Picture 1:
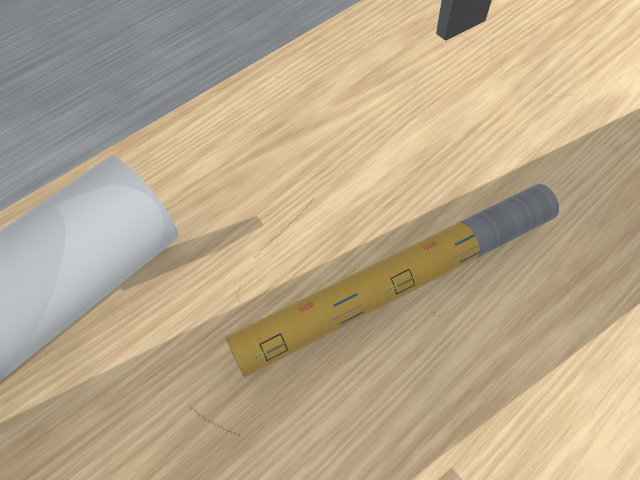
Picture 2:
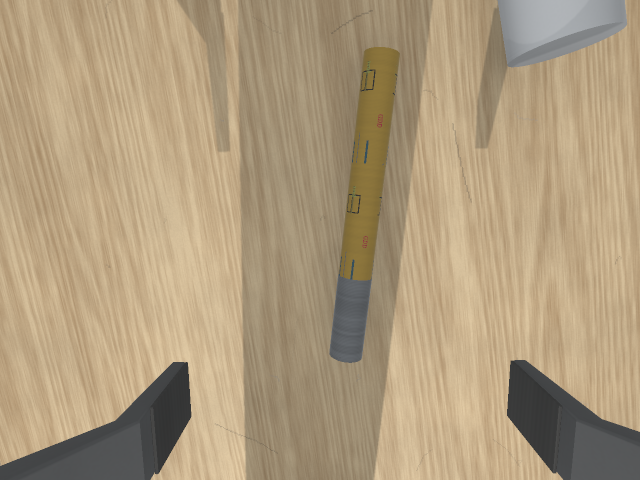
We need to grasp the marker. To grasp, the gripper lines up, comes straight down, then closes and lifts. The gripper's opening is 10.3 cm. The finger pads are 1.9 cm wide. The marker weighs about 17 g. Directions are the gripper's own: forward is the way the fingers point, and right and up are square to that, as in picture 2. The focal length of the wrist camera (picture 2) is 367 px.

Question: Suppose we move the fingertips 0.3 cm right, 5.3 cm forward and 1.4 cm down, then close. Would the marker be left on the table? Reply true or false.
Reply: true
